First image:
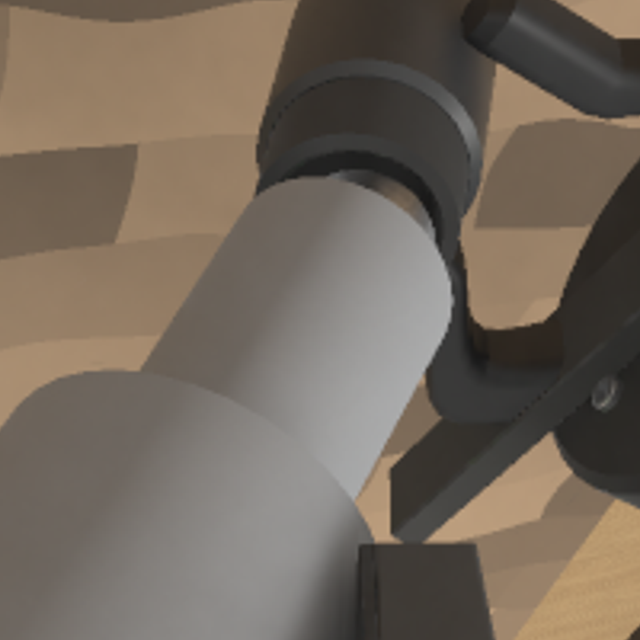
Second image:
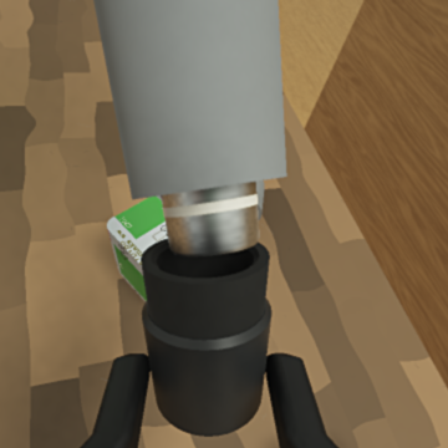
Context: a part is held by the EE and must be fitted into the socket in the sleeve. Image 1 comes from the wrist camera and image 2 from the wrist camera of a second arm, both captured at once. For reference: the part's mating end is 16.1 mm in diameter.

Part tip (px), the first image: (369, 230)
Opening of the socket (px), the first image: (354, 226)
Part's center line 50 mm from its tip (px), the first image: (187, 536)
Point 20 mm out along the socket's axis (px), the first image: (329, 342)
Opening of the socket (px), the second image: (204, 253)
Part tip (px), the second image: (214, 245)
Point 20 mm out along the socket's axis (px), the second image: (201, 129)
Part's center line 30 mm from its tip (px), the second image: (189, 40)
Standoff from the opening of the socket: 1.8 mm
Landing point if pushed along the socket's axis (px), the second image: (214, 255)
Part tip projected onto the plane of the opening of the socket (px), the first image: (371, 220)
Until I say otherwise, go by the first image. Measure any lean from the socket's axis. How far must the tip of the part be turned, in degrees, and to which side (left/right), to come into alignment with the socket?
13 degrees, left
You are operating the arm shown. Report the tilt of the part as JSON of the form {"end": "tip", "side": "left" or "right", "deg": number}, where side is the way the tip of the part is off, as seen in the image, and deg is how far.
{"end": "tip", "side": "right", "deg": 13}
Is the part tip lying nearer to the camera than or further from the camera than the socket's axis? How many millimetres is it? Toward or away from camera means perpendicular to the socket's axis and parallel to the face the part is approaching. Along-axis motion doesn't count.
Nearer, 1.2 mm
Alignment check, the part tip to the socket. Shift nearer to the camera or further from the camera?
Further
